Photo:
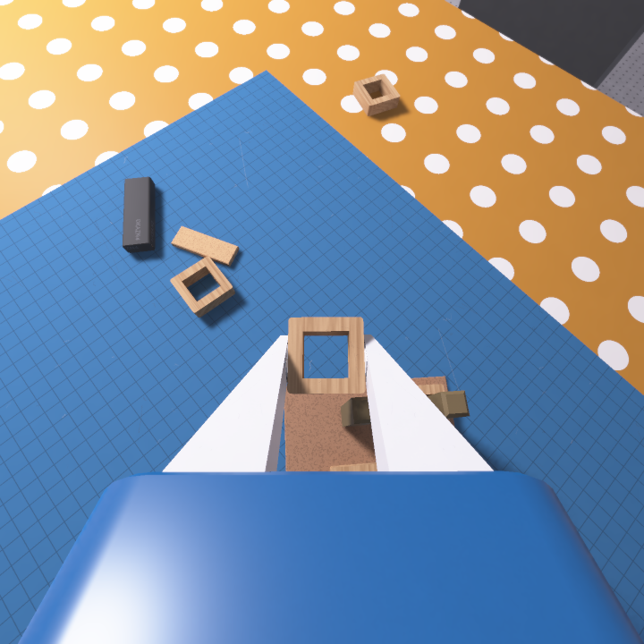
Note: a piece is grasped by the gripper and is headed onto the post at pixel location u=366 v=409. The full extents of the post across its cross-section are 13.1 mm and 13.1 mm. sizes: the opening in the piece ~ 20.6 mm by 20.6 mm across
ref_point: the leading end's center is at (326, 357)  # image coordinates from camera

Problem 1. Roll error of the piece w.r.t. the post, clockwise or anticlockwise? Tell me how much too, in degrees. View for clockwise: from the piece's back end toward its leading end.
clockwise, 3.4 deg
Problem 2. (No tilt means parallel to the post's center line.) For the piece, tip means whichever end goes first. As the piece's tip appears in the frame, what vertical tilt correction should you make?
Tip tilted down
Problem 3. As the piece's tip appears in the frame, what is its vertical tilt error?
Tip tilted up
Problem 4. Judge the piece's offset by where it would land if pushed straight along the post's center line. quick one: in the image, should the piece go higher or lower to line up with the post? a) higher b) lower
b
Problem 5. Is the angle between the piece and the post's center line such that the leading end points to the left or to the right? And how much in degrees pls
right, 3.1 deg
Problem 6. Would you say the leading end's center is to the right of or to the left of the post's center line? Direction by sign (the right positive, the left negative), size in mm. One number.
-21
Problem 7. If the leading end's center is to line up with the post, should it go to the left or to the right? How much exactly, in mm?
right, 21 mm
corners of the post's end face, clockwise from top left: (355, 400), (374, 399), (376, 418), (357, 420)
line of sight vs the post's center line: 10.5 deg
